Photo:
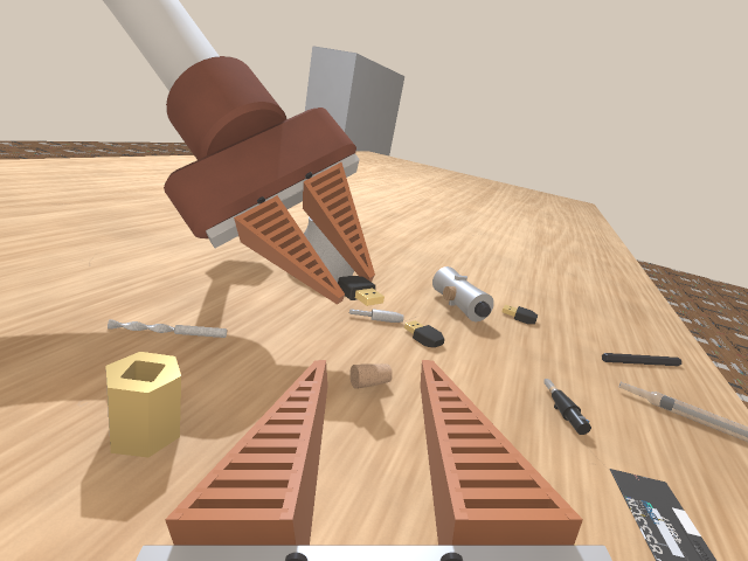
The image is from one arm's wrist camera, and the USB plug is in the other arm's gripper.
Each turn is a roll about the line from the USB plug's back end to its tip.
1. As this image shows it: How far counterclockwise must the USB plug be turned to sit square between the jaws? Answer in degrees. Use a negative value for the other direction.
28.2

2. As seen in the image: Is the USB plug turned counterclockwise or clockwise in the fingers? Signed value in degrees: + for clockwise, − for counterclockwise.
28.2
